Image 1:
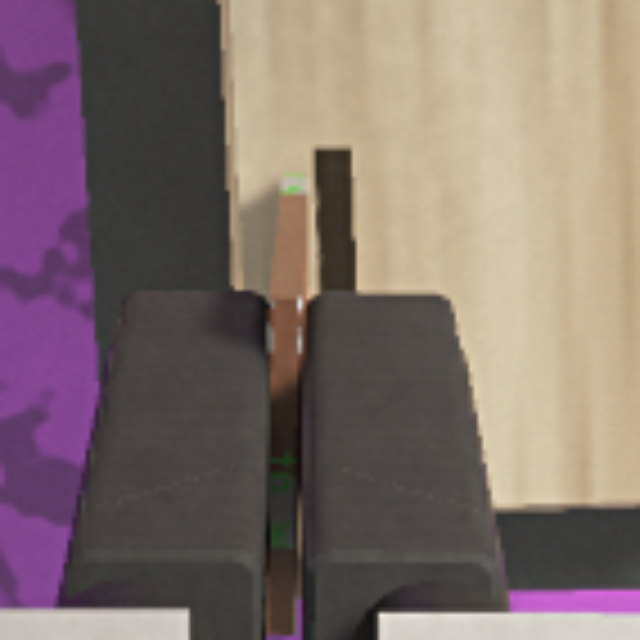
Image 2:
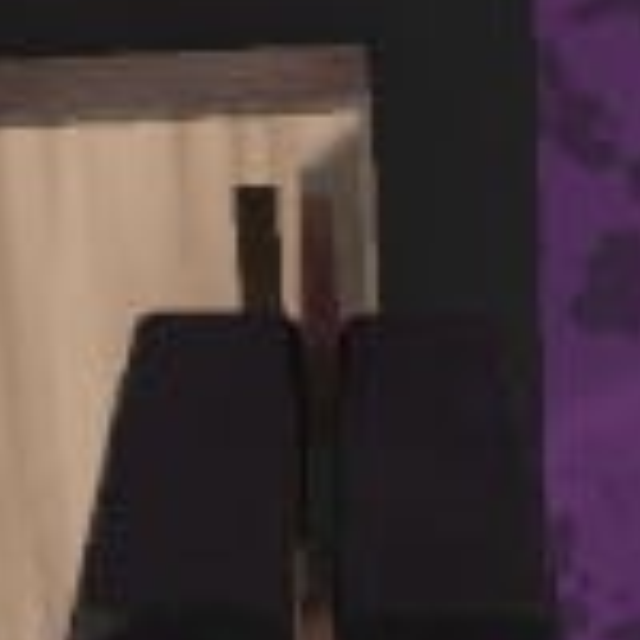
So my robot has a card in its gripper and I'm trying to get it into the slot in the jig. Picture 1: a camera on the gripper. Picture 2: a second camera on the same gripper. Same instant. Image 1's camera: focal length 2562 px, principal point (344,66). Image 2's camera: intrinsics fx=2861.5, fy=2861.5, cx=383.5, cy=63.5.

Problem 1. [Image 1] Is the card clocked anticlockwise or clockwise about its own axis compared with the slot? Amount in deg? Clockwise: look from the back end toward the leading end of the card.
Clockwise, 3 degrees
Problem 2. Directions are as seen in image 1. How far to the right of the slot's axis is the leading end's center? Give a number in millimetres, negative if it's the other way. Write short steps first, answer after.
Leading end at (294,322), slot at (337,301)
Gap along the axis ≈ 0.2 mm
Pushed straight in, it lands at (294,321)
Its miss has a component of 41.9 px to the left
Scale that way ≈ 12.6 px/mm
Offset = 41.9 / 12.6 = 3.3 mm
So: -3.3
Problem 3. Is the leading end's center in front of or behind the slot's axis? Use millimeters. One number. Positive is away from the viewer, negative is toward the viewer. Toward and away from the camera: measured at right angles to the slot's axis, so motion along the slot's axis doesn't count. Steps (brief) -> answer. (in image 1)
Image 1: leading end at (294,322), slot at (337,301)
Image 2: leading end at (312,330), slot at (263,351)
Let g be the gap along the axis, d the offset away from image 1's camera, and s the offset to the right in image 1
s ≈ -3.3 mm
In image 1 it looks 1.7 mm out along the axis: 0.3 g + 0.95 d + 0.03 s = 1.7
In image 2 it looks -1.4 mm out along the axis: 0.38 g - 0.92 d - 0.06 s = -1.4
Solving: g = 0.2 mm, d = 1.8 mm
So: 1.8
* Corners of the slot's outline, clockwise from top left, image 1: (312,148), (351,147), (362,451), (324,452)
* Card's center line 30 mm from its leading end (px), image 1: (283,458)
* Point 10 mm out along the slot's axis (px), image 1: (336,341)
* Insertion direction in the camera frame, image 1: [0.01, -0.21, 0.98]
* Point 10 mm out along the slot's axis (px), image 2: (264,407)
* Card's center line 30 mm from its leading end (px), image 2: (319,515)
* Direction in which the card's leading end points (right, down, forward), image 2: [-0.04, -0.29, 0.96]
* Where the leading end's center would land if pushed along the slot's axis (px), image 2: (312,329)
